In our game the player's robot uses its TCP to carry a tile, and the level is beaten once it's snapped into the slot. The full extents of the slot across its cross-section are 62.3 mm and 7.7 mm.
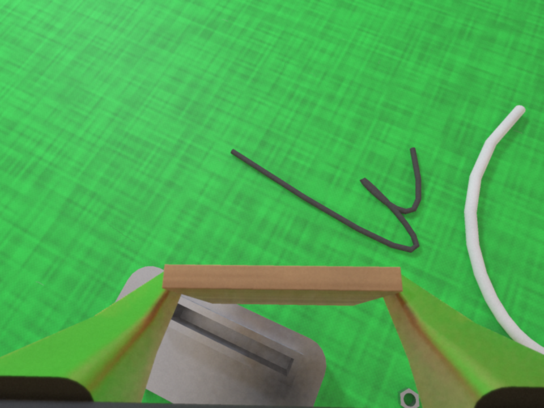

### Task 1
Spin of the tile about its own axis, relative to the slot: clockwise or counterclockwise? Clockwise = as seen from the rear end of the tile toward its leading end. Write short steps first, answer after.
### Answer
Across its leading end, its midline runs from [213, 296] to [352, 298]
Matched to the slot, that would run from [220, 269] to [348, 327]
So it's rolled about 23° counterclockwise
Answer: counterclockwise
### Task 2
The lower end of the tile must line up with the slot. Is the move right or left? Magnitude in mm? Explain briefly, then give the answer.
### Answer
Leading end at [282, 297], slot at [227, 337]
Gap along the axis ≈ 11.7 mm
Pushed straight in, it lands at [282, 299]
Its miss has a component of 54.3 px right
Scale that way ≈ 2.17 px/mm
Offset = 54.3 / 2.17 = 25.0 mm
Answer: 25.0 mm left
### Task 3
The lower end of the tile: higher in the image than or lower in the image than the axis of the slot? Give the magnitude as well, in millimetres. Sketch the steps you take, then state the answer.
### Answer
Leading end at [282, 297], slot at [227, 337]
Gap along the axis ≈ 11.7 mm
Pushed straight in, it lands at [282, 299]
Its miss has a component of 37.4 px up in the image
Scale that way ≈ 2.28 px/mm
Offset = 37.4 / 2.28 = 16.4 mm
Answer: 16.4 mm higher
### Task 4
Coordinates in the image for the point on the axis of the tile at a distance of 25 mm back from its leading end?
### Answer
[281, 292]
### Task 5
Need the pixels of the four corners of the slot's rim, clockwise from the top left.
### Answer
[171, 300], [294, 359], [287, 376], [163, 315]
